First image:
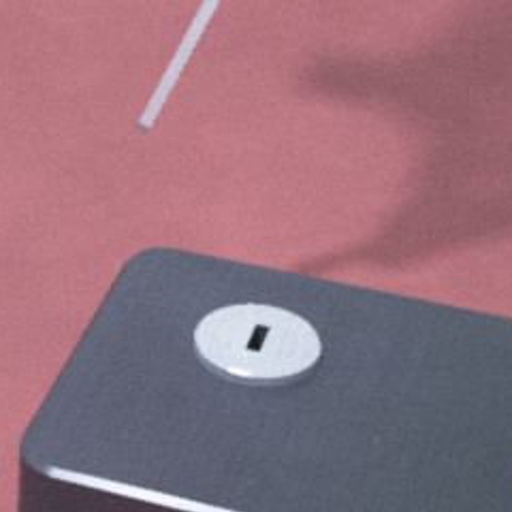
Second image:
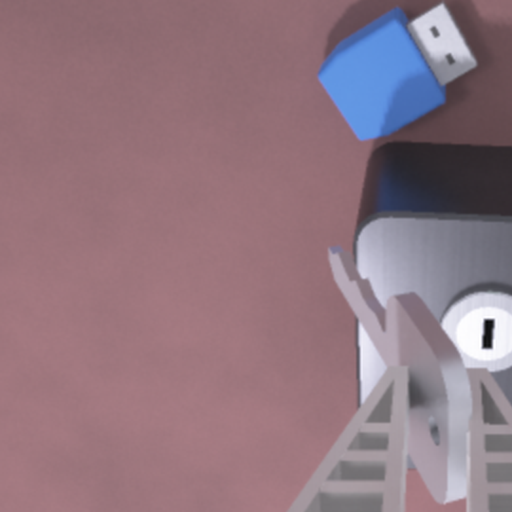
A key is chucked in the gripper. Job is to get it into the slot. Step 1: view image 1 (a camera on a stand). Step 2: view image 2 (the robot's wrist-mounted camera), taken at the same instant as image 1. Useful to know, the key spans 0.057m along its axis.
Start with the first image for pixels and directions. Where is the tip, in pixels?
x=142, y=129
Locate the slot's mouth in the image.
x=257, y=338
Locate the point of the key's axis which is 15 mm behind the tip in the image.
x=180, y=58
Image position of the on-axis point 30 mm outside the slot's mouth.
x=281, y=175
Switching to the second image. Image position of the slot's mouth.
x=488, y=334
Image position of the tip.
x=334, y=252
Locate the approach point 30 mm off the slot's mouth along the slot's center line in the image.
x=493, y=424
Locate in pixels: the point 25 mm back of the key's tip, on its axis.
x=379, y=323
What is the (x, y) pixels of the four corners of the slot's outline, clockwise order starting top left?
x=483, y=318, x=495, y=318, x=492, y=349, x=480, y=349
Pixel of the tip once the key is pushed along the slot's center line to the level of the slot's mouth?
x=344, y=206
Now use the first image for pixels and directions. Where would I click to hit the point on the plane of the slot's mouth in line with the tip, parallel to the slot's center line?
x=135, y=220
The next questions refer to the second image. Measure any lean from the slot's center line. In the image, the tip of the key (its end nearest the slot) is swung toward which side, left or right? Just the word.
left
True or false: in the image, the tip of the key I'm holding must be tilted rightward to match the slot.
True
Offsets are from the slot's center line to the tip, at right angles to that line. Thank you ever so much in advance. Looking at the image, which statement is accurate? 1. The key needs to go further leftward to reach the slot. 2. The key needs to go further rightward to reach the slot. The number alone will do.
2
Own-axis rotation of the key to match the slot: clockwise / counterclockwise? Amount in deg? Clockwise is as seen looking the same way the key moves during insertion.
1 deg clockwise
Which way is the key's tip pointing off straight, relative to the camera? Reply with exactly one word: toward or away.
away
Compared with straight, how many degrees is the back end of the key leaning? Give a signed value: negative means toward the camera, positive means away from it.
-2°
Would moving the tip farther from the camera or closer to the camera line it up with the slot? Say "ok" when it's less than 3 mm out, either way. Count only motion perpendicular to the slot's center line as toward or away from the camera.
Farther
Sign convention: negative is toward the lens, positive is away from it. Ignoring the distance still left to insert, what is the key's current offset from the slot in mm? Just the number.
-27.5
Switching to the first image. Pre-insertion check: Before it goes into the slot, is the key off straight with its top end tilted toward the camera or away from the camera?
Its top end is tilted 3° toward the camera.
